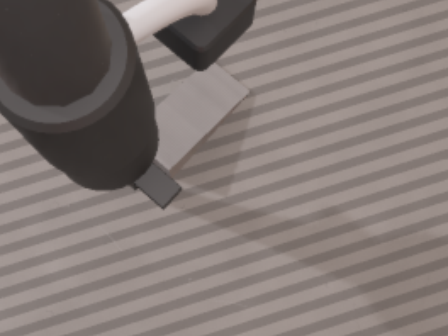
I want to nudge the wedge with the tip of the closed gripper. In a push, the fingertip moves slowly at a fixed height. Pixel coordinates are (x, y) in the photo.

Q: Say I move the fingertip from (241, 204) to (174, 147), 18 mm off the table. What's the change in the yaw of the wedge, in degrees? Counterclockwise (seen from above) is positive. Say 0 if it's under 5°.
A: -17
